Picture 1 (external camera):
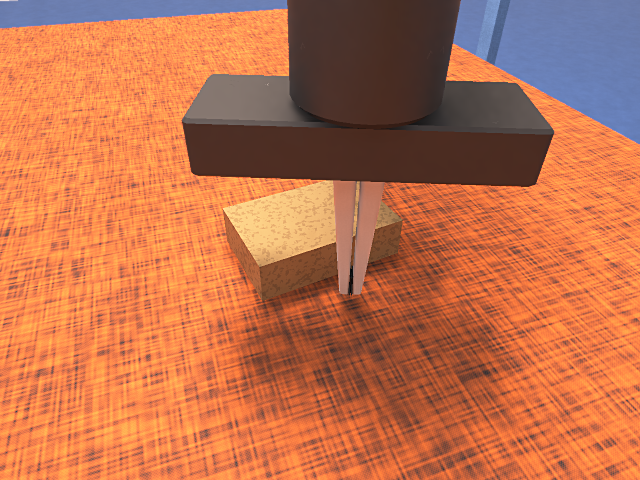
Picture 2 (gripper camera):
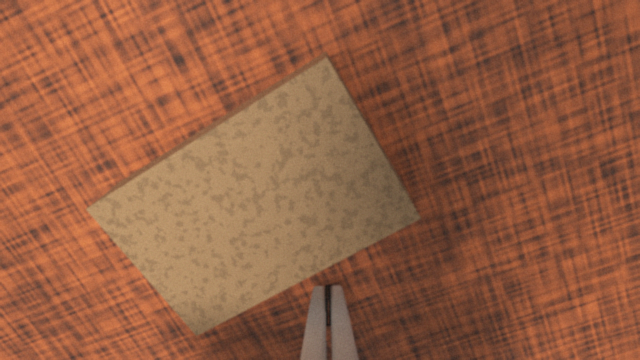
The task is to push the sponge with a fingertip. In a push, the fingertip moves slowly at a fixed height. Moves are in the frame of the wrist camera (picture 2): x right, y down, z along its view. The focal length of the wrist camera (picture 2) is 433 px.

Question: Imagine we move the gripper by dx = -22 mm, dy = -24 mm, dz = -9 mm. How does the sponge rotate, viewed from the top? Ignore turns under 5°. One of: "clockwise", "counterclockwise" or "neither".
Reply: clockwise

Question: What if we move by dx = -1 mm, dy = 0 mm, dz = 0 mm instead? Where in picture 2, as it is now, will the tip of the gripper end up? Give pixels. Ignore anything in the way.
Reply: (324, 293)

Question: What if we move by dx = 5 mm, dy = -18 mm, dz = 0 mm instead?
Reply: (339, 248)
